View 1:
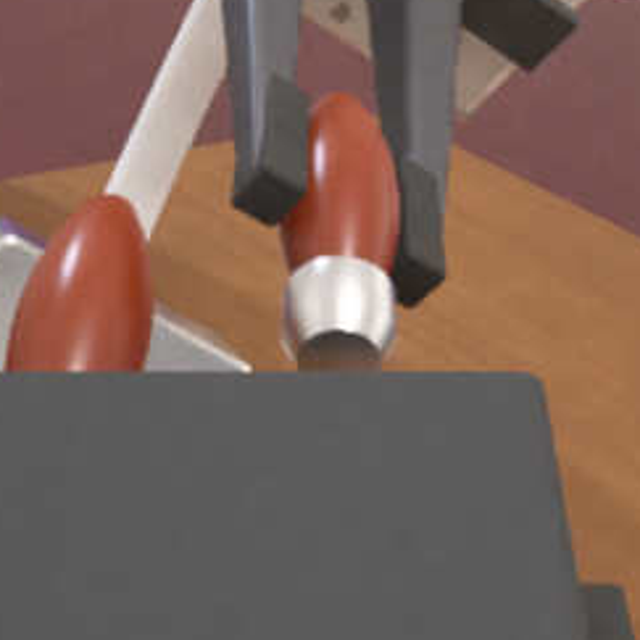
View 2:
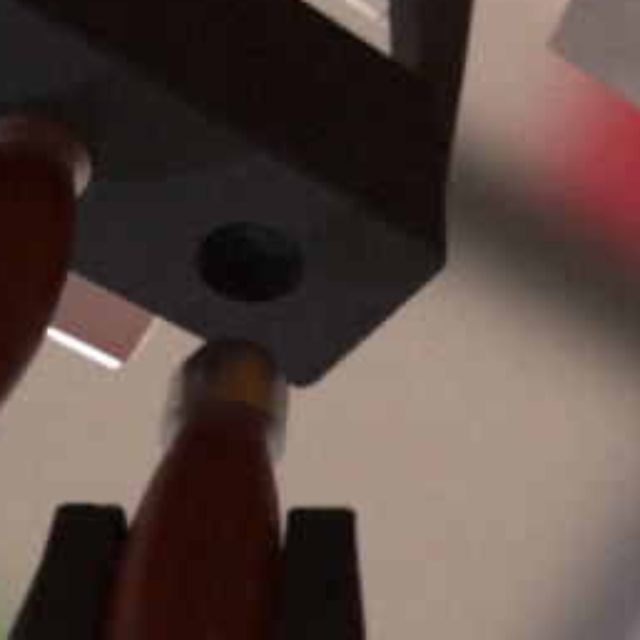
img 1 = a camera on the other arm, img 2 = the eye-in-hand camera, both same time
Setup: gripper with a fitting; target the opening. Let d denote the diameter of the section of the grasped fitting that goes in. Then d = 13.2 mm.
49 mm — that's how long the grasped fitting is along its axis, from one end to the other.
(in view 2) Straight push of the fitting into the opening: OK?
Yes. It's lined up and straight, so guide it straight in.
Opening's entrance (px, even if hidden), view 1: (338, 476)
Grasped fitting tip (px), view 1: (338, 360)
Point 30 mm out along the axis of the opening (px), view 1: (339, 278)
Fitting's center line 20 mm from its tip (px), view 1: (338, 244)
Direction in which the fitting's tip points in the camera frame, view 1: [0.00, 0.57, -0.82]
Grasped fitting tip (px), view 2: (233, 366)
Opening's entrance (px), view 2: (250, 263)
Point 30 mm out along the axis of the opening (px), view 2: (217, 470)
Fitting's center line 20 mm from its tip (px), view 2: (208, 524)
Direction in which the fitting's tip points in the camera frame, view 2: [0.00, -0.55, 0.83]
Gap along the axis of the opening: 16.2 mm
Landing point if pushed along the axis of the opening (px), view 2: (249, 263)
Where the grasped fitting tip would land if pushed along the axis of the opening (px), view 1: (338, 476)
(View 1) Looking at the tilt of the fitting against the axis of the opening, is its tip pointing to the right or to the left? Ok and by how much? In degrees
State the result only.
0°
